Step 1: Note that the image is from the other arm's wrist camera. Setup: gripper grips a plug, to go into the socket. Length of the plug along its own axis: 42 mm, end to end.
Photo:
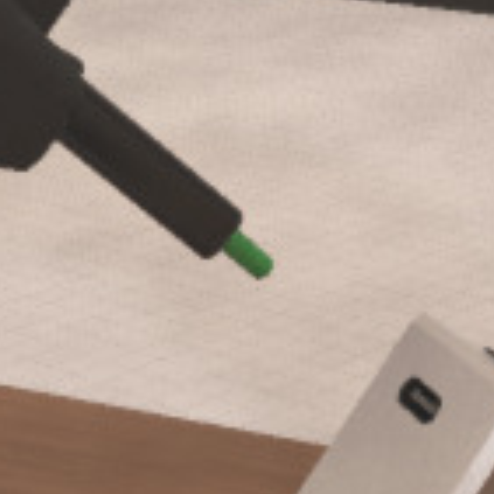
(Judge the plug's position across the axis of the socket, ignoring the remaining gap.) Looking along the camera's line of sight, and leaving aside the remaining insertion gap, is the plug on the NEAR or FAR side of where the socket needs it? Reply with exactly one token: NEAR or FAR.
FAR

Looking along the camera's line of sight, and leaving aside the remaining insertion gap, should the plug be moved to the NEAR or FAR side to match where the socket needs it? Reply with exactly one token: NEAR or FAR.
NEAR

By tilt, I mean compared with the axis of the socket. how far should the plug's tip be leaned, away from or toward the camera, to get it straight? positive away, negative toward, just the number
-3°

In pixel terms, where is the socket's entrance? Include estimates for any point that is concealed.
(419, 399)

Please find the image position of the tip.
(255, 261)

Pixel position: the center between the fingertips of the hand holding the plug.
(51, 68)

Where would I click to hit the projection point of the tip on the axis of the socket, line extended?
(248, 296)

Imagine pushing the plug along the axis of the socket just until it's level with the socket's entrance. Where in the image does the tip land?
(423, 364)

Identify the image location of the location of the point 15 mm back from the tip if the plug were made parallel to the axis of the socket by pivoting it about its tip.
(130, 184)
